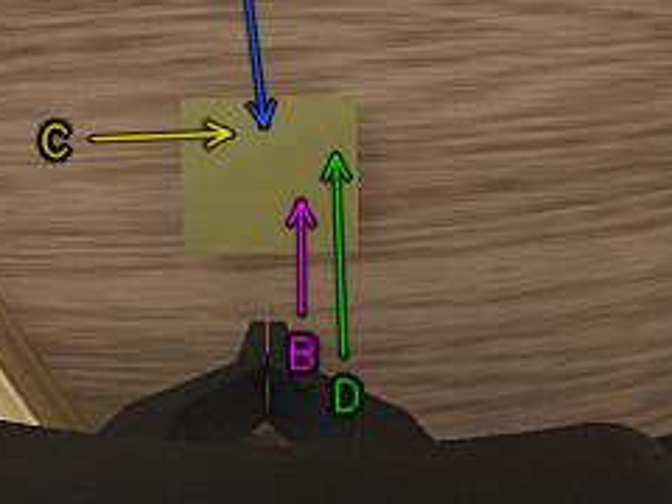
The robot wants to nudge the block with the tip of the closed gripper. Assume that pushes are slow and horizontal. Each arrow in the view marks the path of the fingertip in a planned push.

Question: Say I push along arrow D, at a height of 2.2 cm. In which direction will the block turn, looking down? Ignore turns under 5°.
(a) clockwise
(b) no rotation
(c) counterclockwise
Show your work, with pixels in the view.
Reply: The push goes from [343, 355] to [335, 156].
In the view, it goes mostly up.
The center of mass is at [270, 171].
The push's line passes right of the center of mass.
Pushing up, right of the center of mass, turns it counterclockwise.
Answer: c
